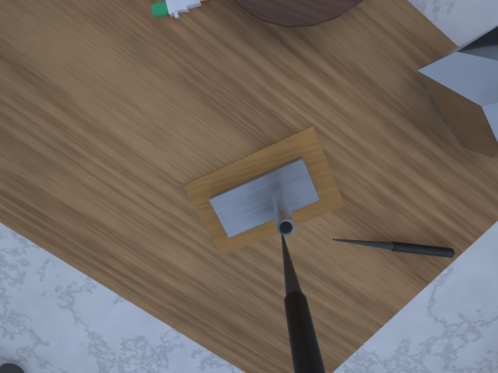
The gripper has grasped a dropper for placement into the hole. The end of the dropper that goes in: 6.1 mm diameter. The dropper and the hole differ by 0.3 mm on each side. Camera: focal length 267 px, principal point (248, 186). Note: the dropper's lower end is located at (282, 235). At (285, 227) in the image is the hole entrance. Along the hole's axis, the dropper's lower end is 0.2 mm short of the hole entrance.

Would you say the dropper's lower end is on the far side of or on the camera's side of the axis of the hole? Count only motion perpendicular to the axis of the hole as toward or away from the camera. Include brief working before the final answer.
Tip at (282, 235), hole at (285, 227)
Gap along the axis ≈ 0.2 mm
Pushed straight in, it lands at (282, 235)
Its miss has a component of 6.8 px away from the camera
Scale that way ≈ 1.79 px/mm
Offset = 6.8 / 1.79 = 3.8 mm
So: Far side
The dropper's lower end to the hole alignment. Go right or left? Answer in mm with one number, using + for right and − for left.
2.7
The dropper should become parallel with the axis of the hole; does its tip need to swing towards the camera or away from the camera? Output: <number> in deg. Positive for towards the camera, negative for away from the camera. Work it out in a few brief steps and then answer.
Tip at (282, 235)
50 mm back along its center line: (296, 304)
If it were straight, that would be at (294, 300)
The difference has a component of 4.8 px away from the camera
At about 2.54 px/mm, that's 4.8 / 2.54 = 1.9 mm
Its back end leans asin(1.9 / 50) = 2° that way, so its tip points towards the camera
So: -2
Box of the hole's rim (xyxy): [279, 221, 292, 233]
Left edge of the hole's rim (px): (279, 228)
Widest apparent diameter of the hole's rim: 13 px
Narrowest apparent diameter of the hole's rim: 12 px
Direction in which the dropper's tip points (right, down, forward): [0.03, -0.29, 0.96]
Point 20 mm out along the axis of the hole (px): (290, 246)
